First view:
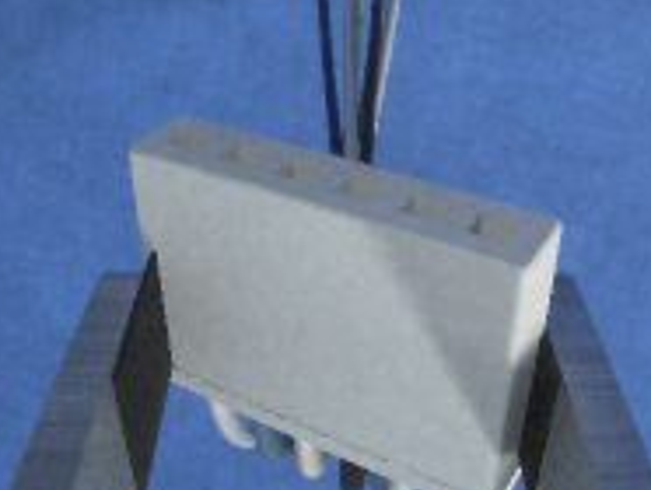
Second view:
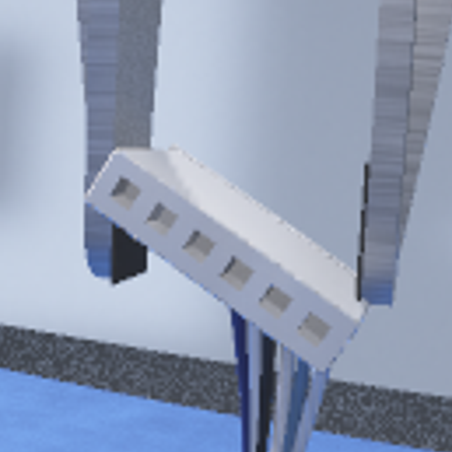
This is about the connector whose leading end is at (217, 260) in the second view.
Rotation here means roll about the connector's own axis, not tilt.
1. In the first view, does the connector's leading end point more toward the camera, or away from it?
Toward
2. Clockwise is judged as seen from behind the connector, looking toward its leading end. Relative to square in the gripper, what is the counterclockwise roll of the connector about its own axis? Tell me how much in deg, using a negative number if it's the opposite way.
31
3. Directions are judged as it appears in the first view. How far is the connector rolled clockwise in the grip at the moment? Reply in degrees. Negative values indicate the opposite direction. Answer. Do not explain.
31
